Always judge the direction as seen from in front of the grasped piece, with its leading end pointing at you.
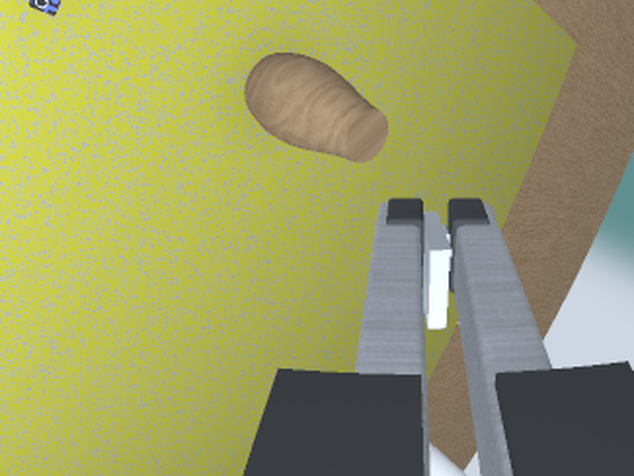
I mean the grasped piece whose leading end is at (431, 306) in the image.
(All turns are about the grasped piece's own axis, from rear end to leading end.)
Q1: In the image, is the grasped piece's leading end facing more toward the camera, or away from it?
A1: away
